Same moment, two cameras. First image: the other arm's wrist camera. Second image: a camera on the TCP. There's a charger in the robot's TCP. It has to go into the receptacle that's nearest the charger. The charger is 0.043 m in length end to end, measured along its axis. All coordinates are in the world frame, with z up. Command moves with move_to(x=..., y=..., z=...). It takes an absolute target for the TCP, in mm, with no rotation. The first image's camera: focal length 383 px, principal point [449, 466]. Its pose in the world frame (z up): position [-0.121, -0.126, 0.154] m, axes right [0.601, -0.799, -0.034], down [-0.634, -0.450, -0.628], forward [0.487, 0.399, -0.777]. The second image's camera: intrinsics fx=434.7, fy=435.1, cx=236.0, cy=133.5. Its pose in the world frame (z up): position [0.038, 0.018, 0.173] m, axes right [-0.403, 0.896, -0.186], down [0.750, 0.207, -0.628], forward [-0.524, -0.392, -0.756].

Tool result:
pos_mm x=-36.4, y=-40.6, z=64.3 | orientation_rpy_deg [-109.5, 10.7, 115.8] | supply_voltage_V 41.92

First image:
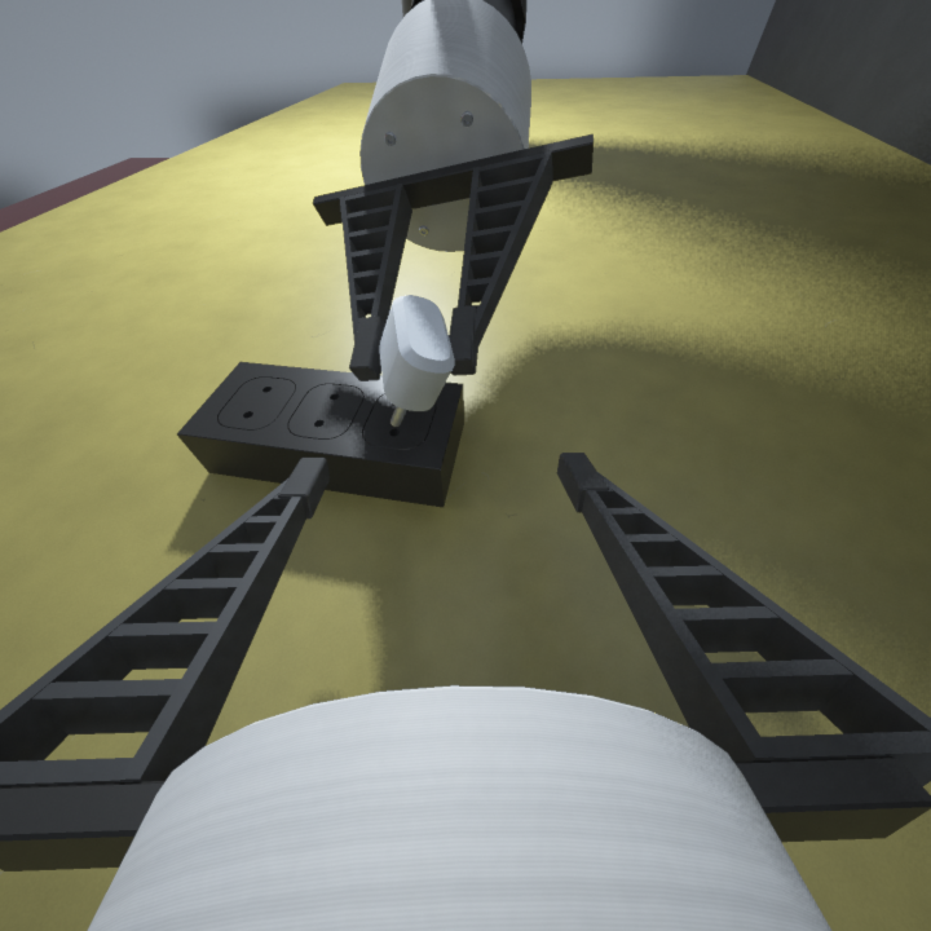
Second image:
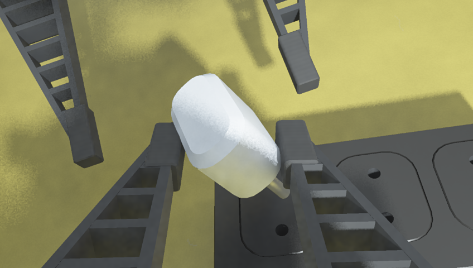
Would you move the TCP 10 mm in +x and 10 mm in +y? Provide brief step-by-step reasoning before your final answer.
Now at x=-36.4, y=-40.6, z=64.3
Move by x=10.0, y=10.0, z=0.0
x: -36.4 + 10.0 = -26.4
y: -40.6 + 10.0 = -30.6
z: 64.3 + 0.0 = 64.3
Final answer: move_to(x=-26.4, y=-30.6, z=64.3)
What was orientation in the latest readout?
[-109.5, 10.7, 115.8]
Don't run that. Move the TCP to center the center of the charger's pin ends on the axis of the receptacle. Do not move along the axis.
move_to(x=-31.3, y=-38.1, z=64.3)
